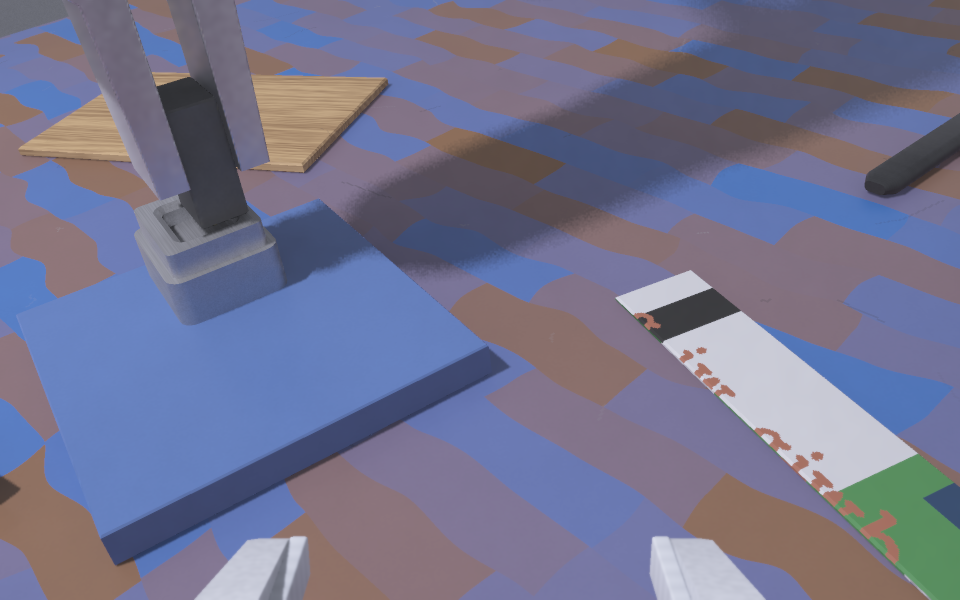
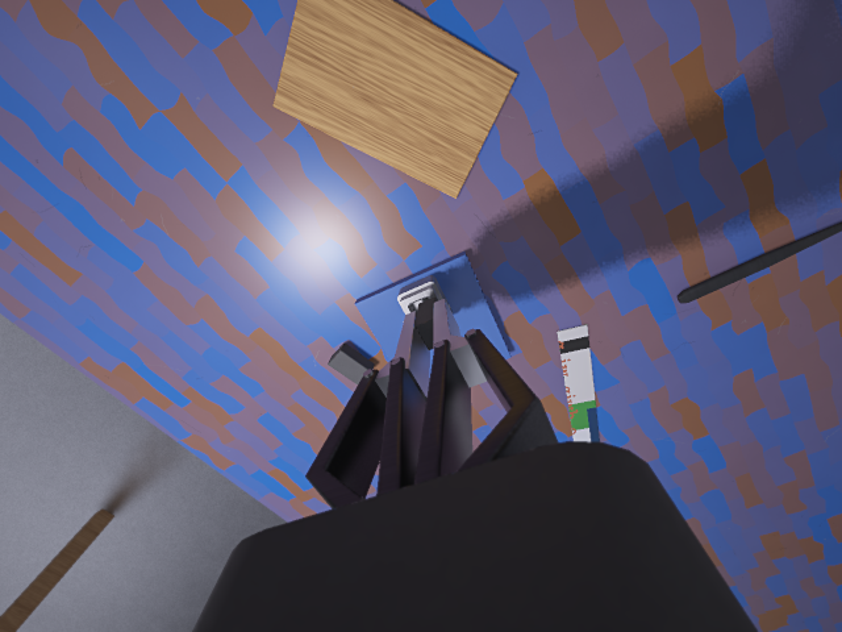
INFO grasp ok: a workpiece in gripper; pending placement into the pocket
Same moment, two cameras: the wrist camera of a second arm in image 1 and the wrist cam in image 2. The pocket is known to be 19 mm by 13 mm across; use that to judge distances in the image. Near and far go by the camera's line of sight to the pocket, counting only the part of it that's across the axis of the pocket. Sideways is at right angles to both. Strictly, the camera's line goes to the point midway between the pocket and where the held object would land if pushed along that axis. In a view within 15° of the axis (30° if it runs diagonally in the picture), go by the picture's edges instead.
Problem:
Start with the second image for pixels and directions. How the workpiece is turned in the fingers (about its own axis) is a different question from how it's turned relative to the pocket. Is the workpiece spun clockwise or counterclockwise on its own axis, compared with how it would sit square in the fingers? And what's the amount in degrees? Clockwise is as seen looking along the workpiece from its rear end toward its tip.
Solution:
0°
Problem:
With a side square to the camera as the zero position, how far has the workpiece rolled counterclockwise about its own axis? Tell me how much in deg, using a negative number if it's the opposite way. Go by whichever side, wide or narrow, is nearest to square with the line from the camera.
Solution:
+27
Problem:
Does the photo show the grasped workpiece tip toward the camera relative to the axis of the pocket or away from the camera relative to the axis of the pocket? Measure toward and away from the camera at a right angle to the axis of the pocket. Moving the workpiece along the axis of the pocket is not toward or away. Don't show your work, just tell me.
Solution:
Toward
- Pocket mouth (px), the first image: (195, 214)
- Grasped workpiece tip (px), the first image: (214, 207)
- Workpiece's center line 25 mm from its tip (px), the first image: (183, 112)
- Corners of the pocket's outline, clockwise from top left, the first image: (158, 209), (208, 191), (234, 220), (181, 240)
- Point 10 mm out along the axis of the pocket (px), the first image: (183, 178)
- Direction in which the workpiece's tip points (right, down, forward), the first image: [0.10, 0.81, 0.58]
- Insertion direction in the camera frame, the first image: [0.10, 0.81, 0.58]
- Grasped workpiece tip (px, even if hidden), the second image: (432, 311)
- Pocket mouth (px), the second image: (425, 314)
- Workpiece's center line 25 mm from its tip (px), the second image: (431, 331)
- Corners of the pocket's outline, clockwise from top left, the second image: (409, 305), (428, 297), (440, 322), (422, 329)
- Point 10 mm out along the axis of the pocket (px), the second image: (424, 321)
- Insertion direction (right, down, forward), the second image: [0.03, -0.44, 0.90]
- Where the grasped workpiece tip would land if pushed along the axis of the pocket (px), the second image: (432, 311)
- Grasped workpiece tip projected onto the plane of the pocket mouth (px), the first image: (214, 208)
